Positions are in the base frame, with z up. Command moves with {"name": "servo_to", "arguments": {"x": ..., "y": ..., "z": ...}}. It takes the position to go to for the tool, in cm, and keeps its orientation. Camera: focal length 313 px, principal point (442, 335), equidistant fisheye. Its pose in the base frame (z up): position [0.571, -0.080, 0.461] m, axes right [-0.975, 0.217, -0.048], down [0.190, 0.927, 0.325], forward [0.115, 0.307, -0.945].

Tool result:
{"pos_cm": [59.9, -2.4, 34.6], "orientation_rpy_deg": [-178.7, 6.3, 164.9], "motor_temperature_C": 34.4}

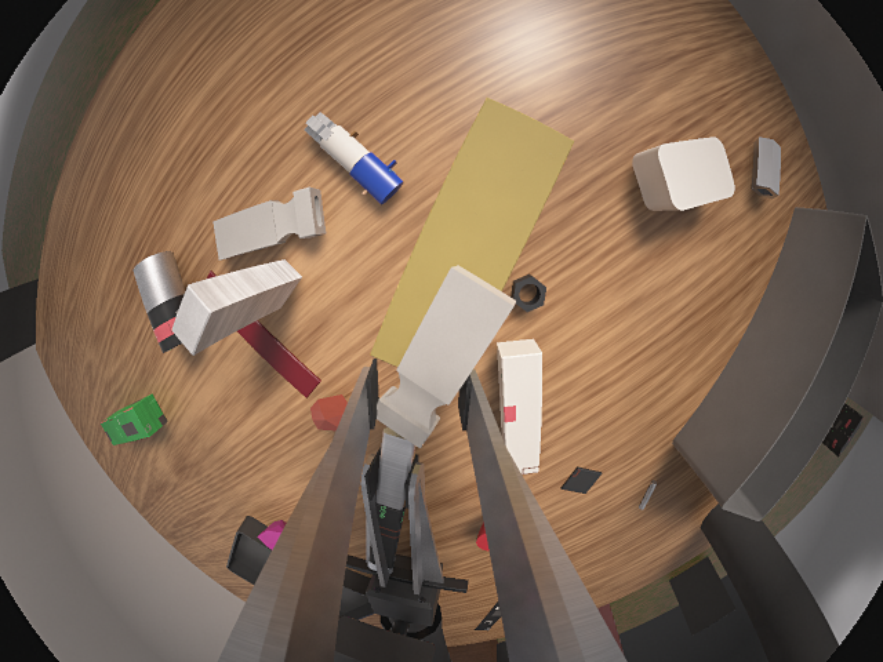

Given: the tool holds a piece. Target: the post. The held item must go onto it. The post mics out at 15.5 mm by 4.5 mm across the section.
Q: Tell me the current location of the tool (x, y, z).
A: [59.9, -2.4, 34.6]
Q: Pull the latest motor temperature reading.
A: 34.4 C
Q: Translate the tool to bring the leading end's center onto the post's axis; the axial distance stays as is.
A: {"name": "servo_to", "arguments": {"x": 59.9, "y": -2.4, "z": 34.6}}
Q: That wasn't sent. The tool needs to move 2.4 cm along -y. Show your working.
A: Now at [59.9, -2.4, 34.6]
Move by [0.0, -2.4, 0.0]
x: 59.9 + 0.0 = 59.9
y: -2.4 - 2.4 = -4.8
z: 34.6 + 0.0 = 34.6
Answer: {"name": "servo_to", "arguments": {"x": 59.9, "y": -4.8, "z": 34.6}}
